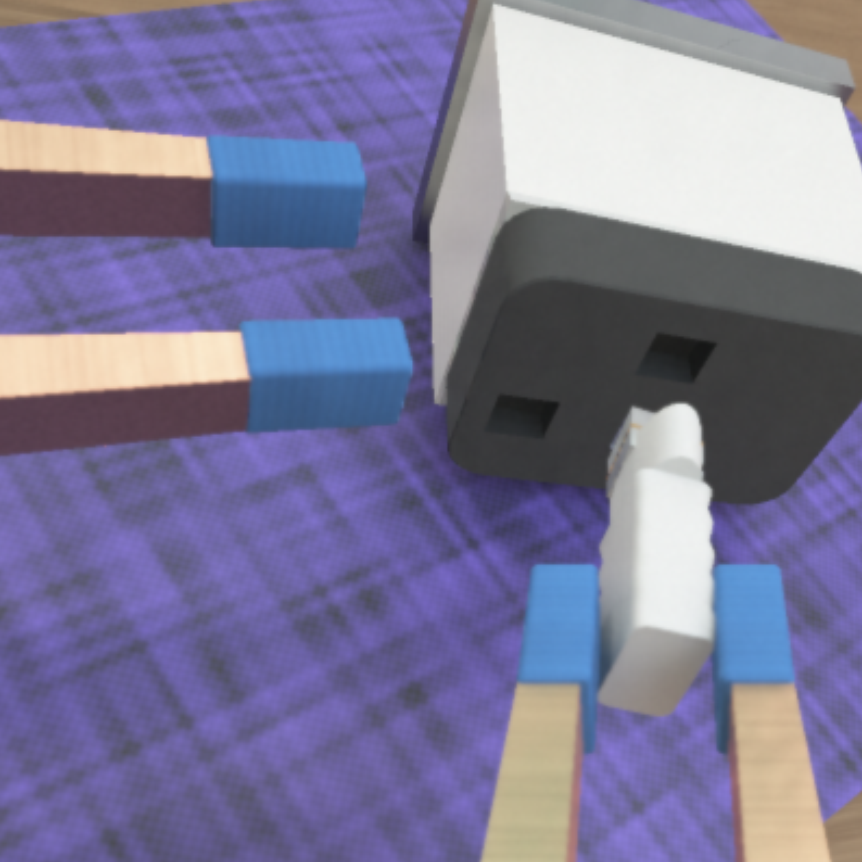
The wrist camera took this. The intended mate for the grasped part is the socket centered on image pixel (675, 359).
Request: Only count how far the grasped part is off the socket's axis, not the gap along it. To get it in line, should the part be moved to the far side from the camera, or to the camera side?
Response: To the far side from the camera, 15 mm.
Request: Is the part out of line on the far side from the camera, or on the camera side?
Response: On the camera side, 15 mm.
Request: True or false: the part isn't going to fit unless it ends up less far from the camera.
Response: False
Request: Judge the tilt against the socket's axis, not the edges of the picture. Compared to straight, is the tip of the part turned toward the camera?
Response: No
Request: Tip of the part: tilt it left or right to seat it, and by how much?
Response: Left by 5°
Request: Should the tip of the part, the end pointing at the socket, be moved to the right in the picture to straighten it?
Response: No
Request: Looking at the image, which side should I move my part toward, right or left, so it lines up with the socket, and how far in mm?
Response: Right, 6 mm
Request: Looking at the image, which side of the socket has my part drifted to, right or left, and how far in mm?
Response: Left, 6 mm
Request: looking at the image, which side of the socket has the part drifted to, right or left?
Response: left
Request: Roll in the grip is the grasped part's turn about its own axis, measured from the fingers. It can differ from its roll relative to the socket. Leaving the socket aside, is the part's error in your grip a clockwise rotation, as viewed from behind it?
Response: Yes
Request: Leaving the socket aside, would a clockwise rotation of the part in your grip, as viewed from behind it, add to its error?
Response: Yes
